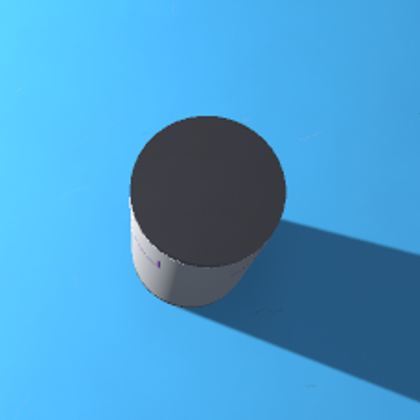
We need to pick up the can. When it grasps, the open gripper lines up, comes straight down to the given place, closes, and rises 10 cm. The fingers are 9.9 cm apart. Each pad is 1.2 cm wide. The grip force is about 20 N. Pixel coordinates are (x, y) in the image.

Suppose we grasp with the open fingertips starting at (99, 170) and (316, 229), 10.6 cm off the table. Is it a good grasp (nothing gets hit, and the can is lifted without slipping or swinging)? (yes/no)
yes
